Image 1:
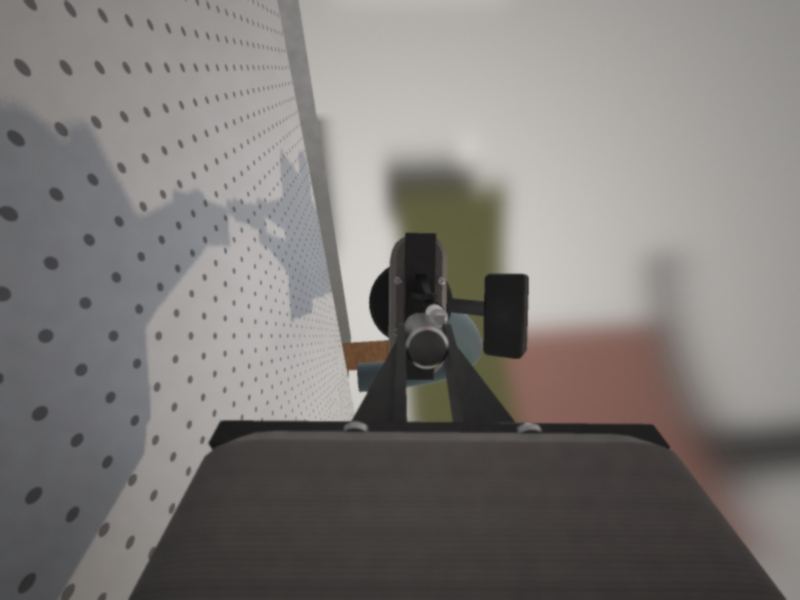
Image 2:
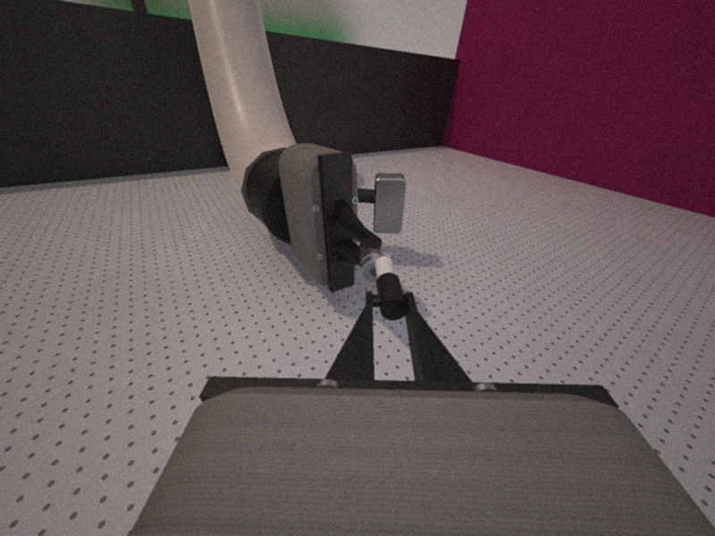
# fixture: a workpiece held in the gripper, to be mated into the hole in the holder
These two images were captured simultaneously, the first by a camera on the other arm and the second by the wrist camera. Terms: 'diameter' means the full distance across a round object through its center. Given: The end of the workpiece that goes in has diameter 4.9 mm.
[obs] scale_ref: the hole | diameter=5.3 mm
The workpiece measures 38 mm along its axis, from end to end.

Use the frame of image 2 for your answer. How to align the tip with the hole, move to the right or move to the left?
left
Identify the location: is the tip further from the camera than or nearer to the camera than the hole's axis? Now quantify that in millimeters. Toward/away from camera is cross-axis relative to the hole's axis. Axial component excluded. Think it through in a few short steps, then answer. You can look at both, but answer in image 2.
Image 2: tip at (382, 258), hole at (374, 272)
Image 1: tip at (439, 320), hole at (420, 328)
Let g be the gap along the axis, d the offset away from image 2's camera, and s the offset to the right in image 2
s ≈ 5.1 mm
In image 2 it looks -5.9 mm out along the axis: 0.55 g + 0.83 d - 0.03 s = -5.9
In image 1 it looks 8.7 mm across the axis (right is positive): -0.85 d + 0.53 s = 8.7
Solving: g = 0.2 mm, d = -7.1 mm
Answer: nearer, 7.1 mm
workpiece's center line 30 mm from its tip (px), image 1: (431, 310)
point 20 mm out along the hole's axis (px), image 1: (417, 320)
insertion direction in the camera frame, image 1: [0.01, 0.10, -0.99]
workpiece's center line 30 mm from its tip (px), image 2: (391, 297)
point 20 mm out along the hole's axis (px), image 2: (378, 296)
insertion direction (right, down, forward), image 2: [-0.03, -0.53, 0.85]
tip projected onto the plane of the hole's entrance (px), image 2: (382, 258)
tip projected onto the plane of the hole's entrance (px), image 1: (440, 320)
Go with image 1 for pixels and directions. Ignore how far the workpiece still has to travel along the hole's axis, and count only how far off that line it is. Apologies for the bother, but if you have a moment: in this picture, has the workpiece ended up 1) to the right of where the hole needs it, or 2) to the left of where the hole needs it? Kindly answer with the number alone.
1
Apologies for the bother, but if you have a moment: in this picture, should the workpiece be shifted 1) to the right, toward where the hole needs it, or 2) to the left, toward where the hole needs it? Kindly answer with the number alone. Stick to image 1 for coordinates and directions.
2
